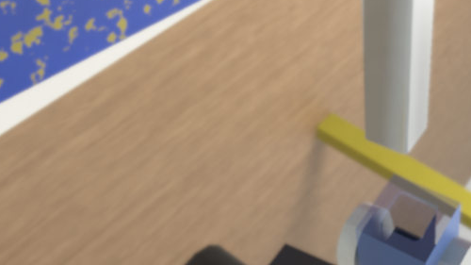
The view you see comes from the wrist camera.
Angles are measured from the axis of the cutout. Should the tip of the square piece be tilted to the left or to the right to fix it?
The tip should be tilted to the right.
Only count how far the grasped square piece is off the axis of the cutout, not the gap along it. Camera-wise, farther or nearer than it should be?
Nearer
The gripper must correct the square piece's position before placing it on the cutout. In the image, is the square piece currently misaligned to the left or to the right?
To the left
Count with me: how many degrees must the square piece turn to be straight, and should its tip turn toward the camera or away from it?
4 degrees, away from the camera.
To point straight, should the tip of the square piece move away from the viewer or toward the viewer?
away
